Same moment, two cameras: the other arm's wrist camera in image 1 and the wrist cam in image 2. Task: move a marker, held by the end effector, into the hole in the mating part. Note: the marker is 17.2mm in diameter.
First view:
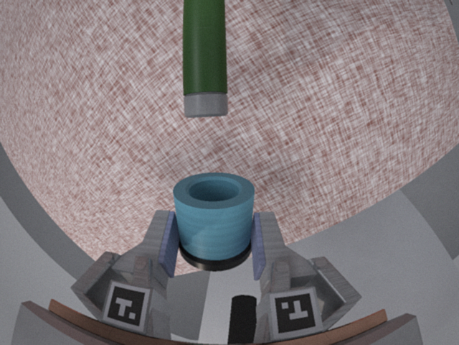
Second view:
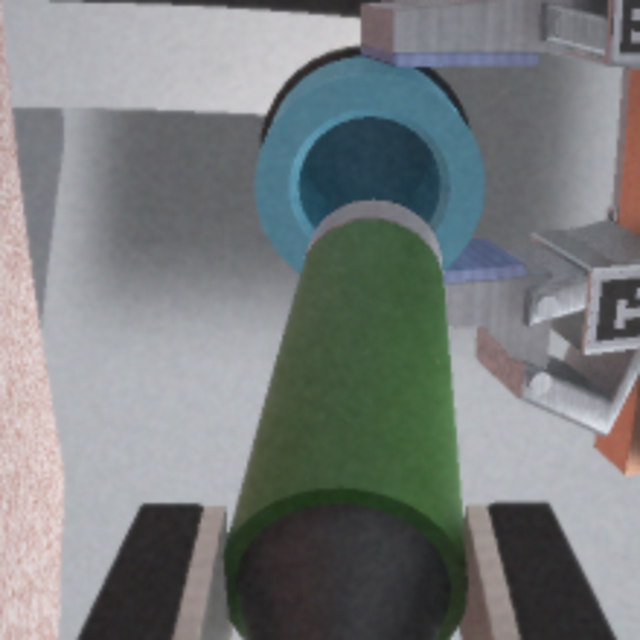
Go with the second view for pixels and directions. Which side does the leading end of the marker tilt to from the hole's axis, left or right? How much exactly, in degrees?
right, 3 degrees

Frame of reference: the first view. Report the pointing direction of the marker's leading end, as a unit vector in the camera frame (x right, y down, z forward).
[0.03, 0.95, 0.31]

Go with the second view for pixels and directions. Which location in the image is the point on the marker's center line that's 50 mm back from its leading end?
(353, 472)

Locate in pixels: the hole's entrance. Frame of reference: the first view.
(213, 187)

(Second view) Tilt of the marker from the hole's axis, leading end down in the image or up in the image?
up

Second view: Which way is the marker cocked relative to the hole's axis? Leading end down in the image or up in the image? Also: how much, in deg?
up, 2 degrees

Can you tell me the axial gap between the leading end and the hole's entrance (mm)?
30 mm

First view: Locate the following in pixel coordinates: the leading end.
(206, 116)

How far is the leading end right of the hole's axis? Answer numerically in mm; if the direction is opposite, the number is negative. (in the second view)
0

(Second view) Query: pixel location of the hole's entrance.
(369, 188)

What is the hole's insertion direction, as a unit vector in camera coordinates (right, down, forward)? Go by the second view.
[-0.03, -0.44, 0.90]

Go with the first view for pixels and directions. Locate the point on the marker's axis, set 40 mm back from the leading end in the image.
(204, 23)

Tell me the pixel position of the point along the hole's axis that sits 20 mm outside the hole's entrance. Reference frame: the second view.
(373, 222)

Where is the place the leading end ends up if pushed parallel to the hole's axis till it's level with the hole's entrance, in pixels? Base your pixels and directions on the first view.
(208, 186)

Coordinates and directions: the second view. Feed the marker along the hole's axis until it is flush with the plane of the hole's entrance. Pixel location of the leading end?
(368, 204)

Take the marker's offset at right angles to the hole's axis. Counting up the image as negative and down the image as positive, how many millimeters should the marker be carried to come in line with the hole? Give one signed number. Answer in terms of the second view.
-3 mm

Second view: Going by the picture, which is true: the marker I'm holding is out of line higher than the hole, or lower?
lower

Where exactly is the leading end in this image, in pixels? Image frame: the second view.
(373, 262)

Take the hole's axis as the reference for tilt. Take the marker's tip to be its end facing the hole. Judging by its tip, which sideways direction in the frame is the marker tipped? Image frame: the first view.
Right

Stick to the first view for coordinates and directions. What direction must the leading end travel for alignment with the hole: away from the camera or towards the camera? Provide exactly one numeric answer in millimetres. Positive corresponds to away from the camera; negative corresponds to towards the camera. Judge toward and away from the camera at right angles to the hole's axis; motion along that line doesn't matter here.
0
